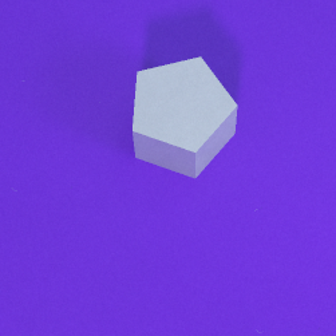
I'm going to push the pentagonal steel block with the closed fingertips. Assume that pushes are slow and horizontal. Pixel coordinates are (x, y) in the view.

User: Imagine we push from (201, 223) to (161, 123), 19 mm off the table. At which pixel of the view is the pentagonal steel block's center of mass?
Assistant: (181, 117)

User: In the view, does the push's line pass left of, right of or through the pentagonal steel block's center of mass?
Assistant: Left of it

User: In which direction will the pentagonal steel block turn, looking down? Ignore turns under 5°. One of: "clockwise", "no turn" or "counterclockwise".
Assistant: clockwise
